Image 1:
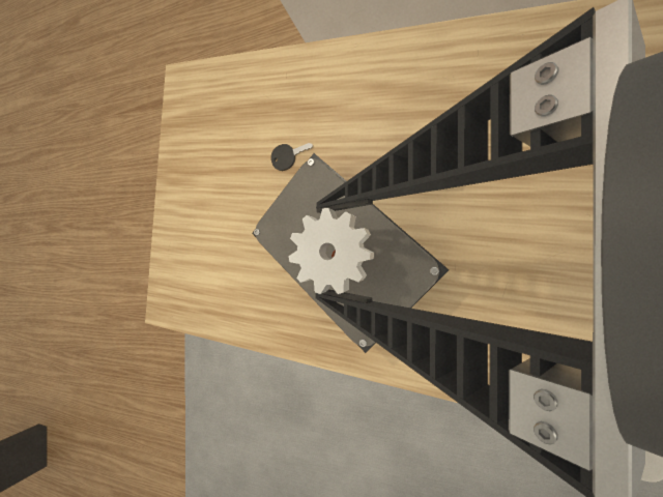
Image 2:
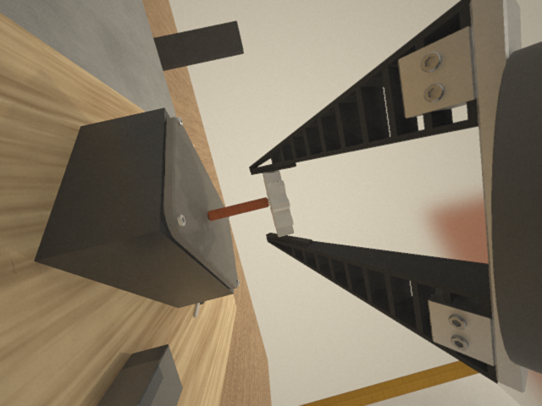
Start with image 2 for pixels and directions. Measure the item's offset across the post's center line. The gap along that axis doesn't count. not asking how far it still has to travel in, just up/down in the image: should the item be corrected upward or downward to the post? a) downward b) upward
b
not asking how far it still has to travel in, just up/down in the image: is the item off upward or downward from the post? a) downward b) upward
a
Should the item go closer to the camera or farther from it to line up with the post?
Closer
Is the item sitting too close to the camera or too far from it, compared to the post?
Too far
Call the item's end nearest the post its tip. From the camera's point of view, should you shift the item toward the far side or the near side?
The near side
